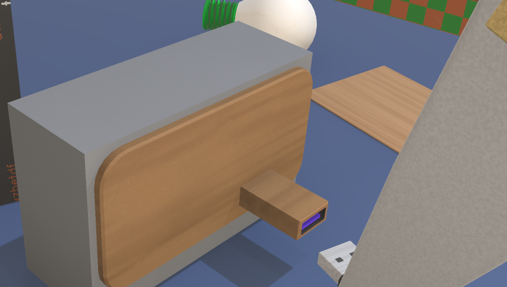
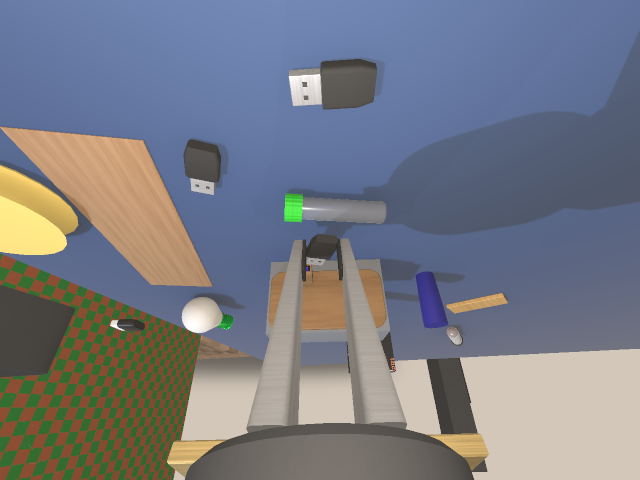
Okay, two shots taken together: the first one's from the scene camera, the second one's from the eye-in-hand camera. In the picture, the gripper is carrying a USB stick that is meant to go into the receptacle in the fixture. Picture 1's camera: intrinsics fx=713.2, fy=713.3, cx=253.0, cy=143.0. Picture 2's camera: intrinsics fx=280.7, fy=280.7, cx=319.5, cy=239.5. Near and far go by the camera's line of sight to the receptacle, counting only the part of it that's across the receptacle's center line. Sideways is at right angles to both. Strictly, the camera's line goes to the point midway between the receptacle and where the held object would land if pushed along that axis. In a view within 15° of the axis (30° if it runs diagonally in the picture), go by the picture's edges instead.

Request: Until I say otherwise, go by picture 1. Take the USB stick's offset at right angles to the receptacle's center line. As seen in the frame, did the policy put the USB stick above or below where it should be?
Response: Below
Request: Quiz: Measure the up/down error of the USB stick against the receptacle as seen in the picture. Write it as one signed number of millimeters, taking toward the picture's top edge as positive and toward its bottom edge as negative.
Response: -5.0 mm
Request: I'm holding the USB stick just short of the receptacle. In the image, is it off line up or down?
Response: down
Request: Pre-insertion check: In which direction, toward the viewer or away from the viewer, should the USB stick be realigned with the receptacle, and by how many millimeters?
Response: Away from the viewer, 8.7 mm
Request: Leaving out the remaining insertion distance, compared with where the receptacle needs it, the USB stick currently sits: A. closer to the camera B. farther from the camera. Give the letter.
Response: A
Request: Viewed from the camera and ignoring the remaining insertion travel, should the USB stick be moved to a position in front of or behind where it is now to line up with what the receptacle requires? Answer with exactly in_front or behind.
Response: behind
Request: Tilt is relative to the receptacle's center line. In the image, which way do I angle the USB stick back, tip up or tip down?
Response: Tip down
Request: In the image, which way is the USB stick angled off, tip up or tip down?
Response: Tip up
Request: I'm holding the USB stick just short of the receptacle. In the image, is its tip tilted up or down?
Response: Up
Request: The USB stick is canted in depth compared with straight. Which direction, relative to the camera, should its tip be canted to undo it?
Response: Toward the camera
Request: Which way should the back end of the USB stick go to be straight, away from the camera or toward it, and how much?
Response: Away from the camera, 13 degrees.
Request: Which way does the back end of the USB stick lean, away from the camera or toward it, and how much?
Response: Toward the camera, 13 degrees.
